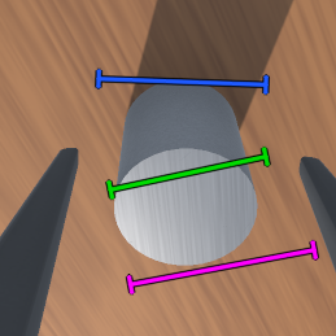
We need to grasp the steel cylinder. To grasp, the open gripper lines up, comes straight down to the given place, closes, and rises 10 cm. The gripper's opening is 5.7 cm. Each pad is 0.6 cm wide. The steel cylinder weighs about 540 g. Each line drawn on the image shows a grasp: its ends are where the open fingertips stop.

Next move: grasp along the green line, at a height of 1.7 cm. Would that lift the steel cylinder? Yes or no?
Yes
